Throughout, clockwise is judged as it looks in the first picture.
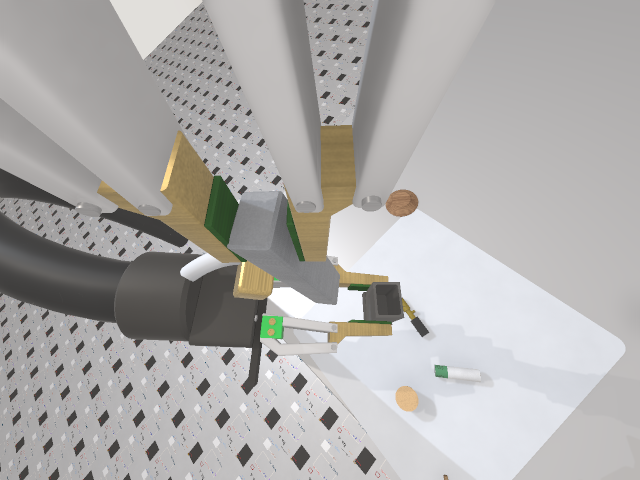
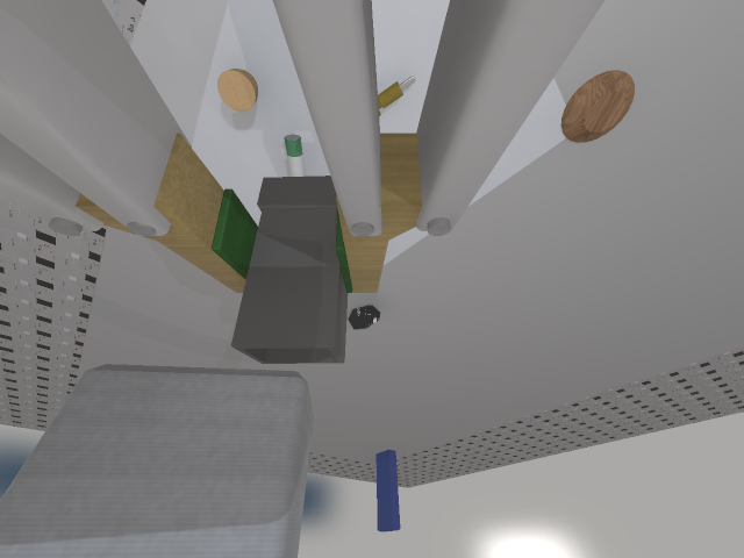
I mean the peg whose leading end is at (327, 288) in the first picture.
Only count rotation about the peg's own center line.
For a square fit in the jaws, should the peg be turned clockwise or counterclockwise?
Counterclockwise
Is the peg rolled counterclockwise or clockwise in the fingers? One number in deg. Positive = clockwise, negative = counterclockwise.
8.3
